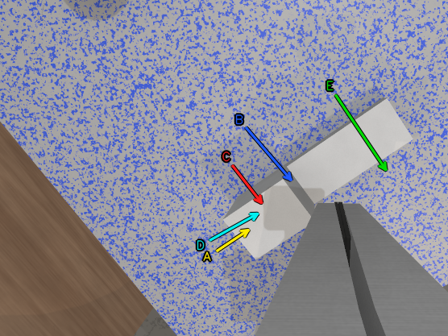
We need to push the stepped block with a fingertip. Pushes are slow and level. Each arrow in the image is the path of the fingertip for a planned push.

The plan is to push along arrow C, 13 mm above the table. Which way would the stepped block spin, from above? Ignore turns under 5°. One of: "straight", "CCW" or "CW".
CCW
